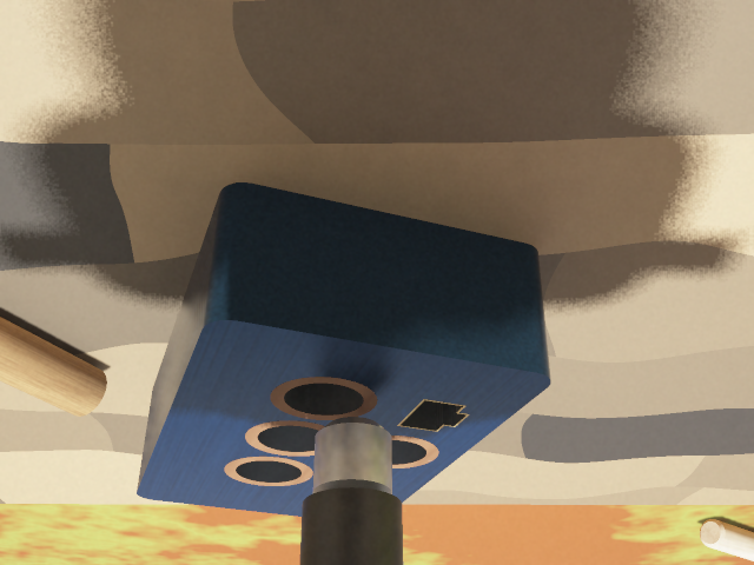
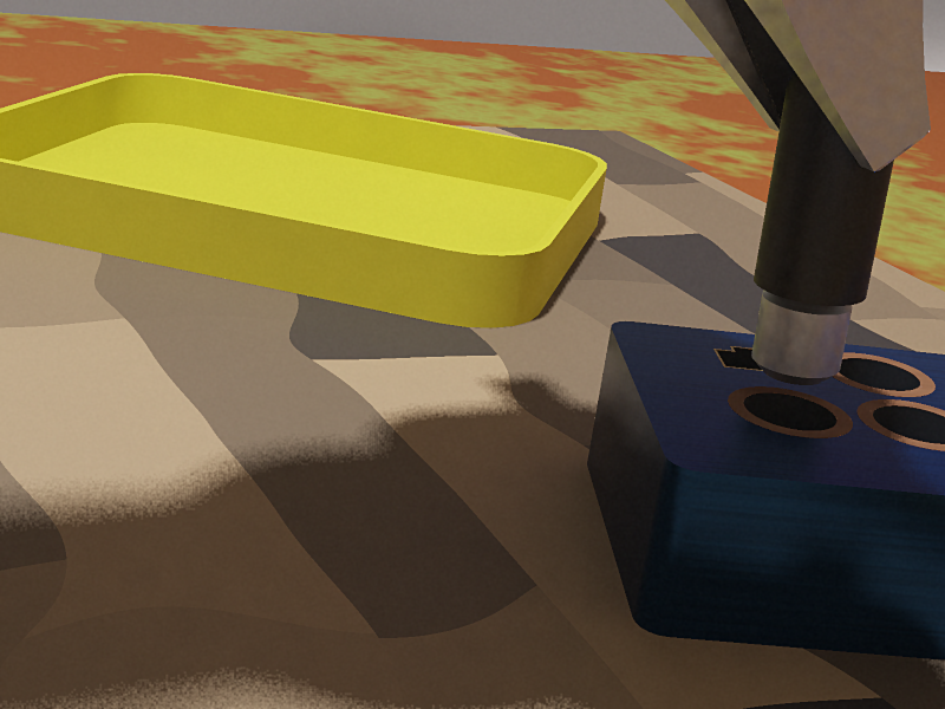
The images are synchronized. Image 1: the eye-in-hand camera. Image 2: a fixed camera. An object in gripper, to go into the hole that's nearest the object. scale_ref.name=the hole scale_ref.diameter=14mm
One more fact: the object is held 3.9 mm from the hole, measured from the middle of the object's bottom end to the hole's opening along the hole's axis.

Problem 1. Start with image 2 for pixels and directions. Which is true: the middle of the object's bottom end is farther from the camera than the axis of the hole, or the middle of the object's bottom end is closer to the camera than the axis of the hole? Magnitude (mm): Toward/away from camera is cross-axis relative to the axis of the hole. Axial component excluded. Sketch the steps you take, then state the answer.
Image 2: tip at (793, 373), hole at (789, 411)
Image 1: tip at (353, 427), hole at (323, 399)
Let g be the gap along the axis, d the offset away from image 2's camera, and s the offset to the right in image 2
s ≈ -0.8 mm
In image 2 it looks 5.8 mm out along the axis: 0.94 g + 0.35 d = 5.8
In image 1 it looks 5.4 mm across the axis (right is positive): 0.82 d - 0.57 s = 5.4
Solving: g = 3.9 mm, d = 6.0 mm
=> farther, 6.0 mm

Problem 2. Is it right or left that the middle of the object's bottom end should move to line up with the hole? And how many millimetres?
right, 0.8 mm

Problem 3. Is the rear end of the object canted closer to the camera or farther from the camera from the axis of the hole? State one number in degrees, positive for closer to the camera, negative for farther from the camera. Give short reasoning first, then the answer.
If it were straight, the object would be seen about 71° from end-on
It's seen about 70° from end-on
Its rear end leans 71 - 70 = 1° closer to the camera, so its tip points farther from the camera
=> +1
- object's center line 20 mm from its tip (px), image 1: (351, 540)
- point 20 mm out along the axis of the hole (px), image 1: (318, 512)
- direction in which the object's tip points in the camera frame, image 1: [0.00, -0.84, 0.55]
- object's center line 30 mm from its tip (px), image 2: (829, 183)
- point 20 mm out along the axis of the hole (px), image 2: (818, 286)
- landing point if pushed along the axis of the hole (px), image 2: (788, 396)
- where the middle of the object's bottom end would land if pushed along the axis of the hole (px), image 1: (354, 407)

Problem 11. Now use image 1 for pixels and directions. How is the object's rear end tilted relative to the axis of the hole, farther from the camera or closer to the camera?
closer
